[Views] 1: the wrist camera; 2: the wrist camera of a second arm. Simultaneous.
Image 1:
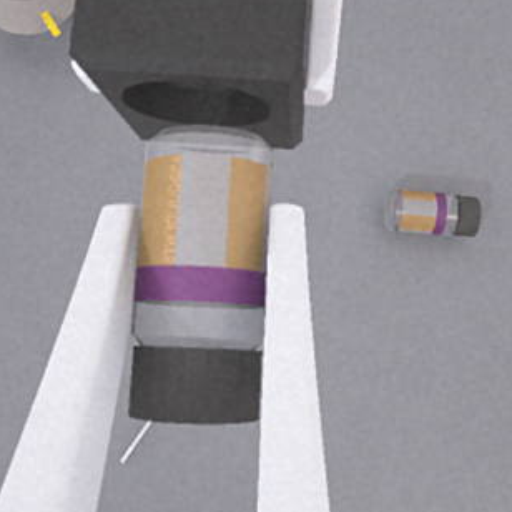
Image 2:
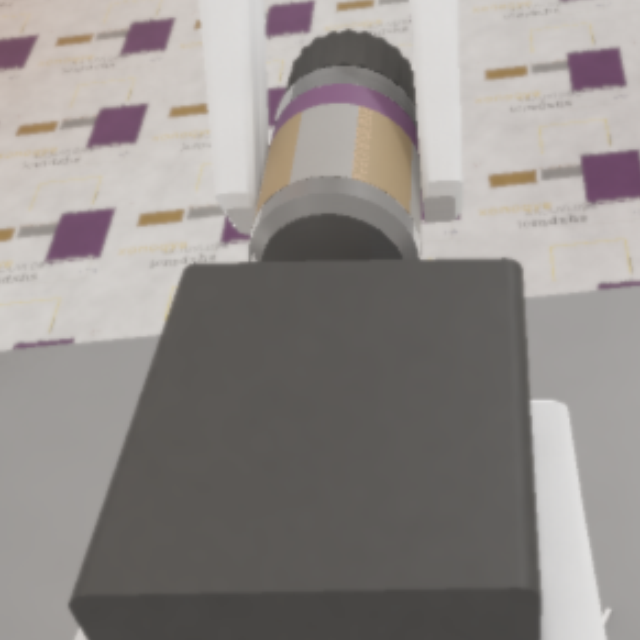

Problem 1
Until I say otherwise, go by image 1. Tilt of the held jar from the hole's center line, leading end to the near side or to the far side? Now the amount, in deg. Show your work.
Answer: If it were straight, the held jar would be seen about 76° from end-on
It's seen about 75° from end-on
Its tail end leans 76 - 75 = 1° to the near side, so its leading end points to the far side
Answer: 1 degree to the far side
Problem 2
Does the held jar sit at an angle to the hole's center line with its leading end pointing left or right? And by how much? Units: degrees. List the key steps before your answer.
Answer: Leading end at (211, 140)
50 mm back along its center line: (194, 409)
If it were straight, that would be at (187, 408)
The difference has a component of 7.2 px right
At about 5.6 px/mm, that's 7.2 / 5.6 = 1.3 mm
Its tail end leans asin(1.3 / 50) = 1° that way, so its leading end points left
Answer: 1 degree left
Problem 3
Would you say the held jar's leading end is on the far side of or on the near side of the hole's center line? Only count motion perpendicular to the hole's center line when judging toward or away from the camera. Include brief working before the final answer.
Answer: Image 1: leading end at (211, 140), hole at (197, 106)
Image 2: leading end at (334, 272), hole at (372, 372)
Let g be the gap along the axis, d the offset away from image 1's camera, and s the offset to the right in image 1
s ≈ 3.5 mm
In image 1 it looks 6.2 mm out along the axis: 0.96 g + 0.28 d = 6.2
In image 2 it looks 13.5 mm out along the axis: 0.7 g - 0.68 d - 0.23 s = 13.5
Solving: g = 9.7 mm, d = -11.1 mm
Answer: near side
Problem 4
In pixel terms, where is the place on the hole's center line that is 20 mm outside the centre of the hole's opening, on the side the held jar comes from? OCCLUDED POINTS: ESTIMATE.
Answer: (188, 200)
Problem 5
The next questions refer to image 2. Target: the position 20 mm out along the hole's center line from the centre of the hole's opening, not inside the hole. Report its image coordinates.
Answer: (381, 284)
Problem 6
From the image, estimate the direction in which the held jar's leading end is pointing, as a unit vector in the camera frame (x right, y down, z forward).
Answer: [0.04, 0.72, -0.69]
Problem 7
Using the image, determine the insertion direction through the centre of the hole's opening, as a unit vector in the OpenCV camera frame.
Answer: [0.01, 0.71, -0.71]
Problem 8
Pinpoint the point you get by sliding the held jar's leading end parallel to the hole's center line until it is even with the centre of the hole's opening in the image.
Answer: (326, 317)
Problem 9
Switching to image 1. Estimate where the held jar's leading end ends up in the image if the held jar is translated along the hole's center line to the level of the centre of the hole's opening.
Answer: (215, 91)
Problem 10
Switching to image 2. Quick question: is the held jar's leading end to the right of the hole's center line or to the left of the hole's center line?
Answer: left
